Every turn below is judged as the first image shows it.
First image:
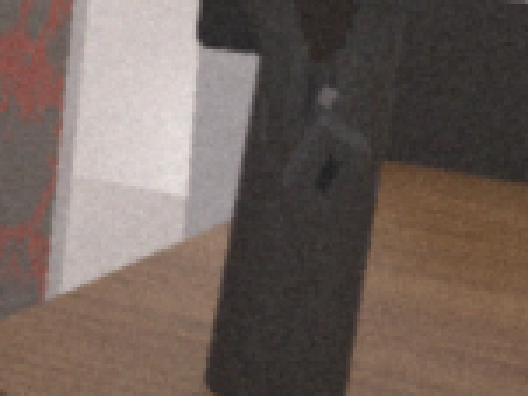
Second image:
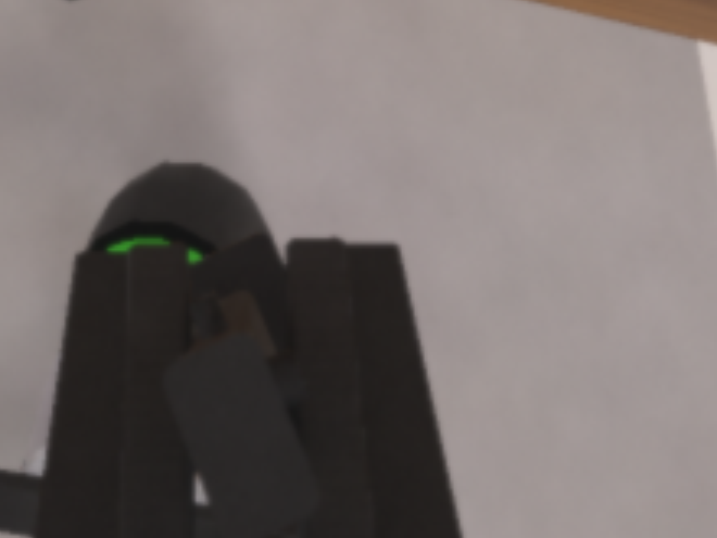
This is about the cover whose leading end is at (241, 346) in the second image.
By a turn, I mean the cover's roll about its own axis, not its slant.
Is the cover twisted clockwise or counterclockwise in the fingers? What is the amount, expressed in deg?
21.7 deg clockwise
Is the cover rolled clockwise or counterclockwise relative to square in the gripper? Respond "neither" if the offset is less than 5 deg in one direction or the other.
Clockwise
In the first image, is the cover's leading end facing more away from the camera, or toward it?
Toward
